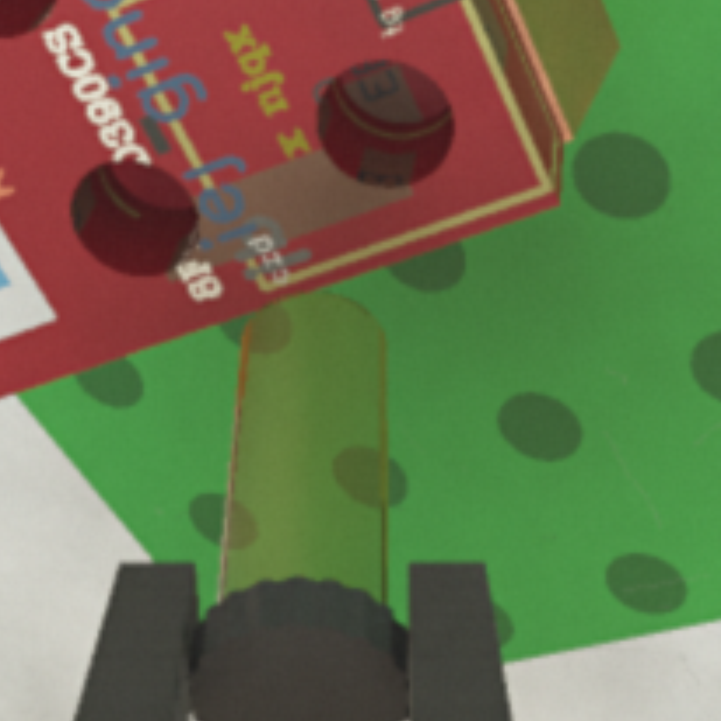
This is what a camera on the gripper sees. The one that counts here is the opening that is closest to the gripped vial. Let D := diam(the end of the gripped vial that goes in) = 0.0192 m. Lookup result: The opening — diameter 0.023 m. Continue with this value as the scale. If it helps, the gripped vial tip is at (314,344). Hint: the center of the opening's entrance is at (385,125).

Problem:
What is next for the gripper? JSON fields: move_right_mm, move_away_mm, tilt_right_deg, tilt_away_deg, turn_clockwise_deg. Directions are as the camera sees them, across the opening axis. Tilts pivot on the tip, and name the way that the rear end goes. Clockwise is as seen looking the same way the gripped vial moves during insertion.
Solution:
{"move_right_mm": 1.6, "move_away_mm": -0.7, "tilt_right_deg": -8, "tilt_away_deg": -6, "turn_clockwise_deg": 0}
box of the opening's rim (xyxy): [316, 59, 454, 188]
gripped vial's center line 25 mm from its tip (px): (308,475)
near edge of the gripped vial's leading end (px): (328,294)
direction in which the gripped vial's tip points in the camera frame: [0.00, -0.67, 0.74]
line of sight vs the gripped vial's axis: 39.6°
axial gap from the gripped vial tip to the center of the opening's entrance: 68.0 mm
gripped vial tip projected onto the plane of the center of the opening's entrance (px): (374,126)
